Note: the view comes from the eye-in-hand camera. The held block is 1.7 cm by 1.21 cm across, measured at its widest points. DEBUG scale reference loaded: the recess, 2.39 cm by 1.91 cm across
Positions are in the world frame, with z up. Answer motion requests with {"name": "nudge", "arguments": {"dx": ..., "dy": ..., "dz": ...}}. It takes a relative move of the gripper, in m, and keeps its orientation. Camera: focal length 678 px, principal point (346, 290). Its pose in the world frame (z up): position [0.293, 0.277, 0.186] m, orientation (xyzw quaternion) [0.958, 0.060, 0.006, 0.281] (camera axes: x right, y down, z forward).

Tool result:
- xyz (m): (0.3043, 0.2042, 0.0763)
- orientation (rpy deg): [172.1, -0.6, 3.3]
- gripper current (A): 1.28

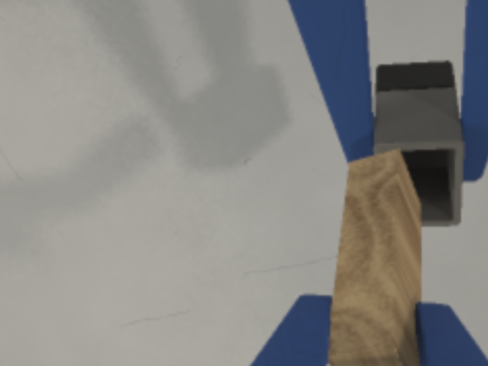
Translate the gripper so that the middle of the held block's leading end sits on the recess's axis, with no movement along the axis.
{"name": "nudge", "arguments": {"dx": 0.0111, "dy": -0.0132, "dz": -0.0028}}
